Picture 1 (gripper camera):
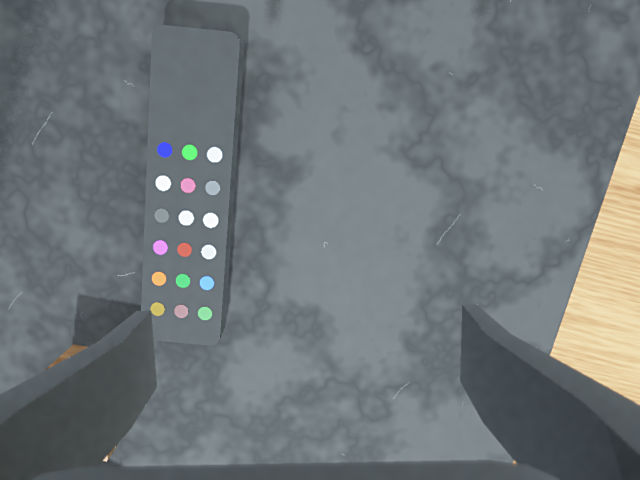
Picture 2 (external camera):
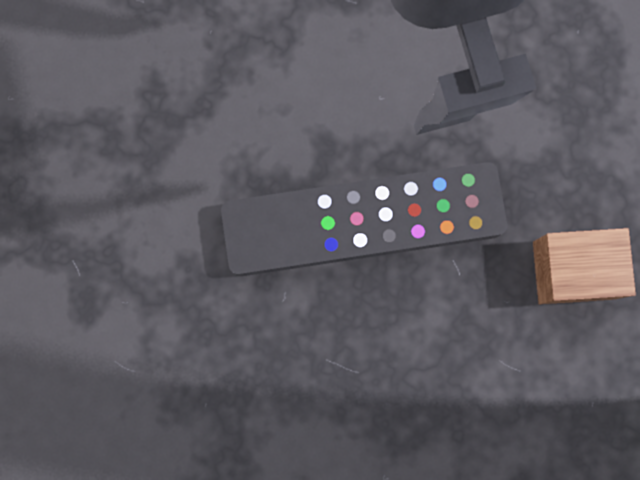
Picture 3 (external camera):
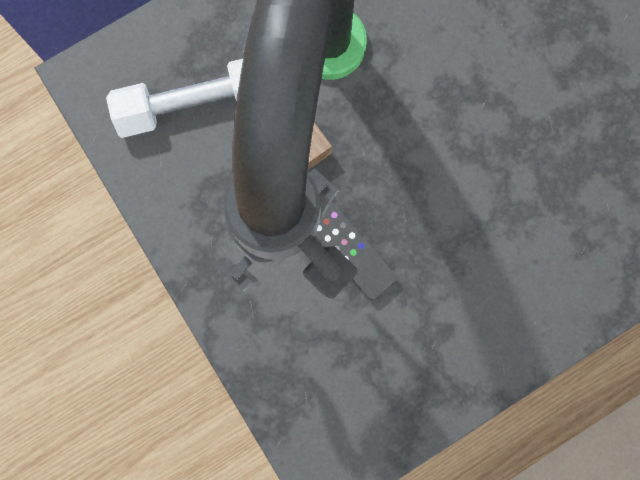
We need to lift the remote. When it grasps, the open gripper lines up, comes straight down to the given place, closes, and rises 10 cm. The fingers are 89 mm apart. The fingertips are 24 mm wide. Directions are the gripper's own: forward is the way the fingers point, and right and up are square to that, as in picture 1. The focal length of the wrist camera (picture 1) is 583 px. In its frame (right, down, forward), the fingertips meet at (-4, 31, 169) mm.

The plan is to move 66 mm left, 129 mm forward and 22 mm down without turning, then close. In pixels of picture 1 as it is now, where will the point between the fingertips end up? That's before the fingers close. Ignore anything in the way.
(186, 296)

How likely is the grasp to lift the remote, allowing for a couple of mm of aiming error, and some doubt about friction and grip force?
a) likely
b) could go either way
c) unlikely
a
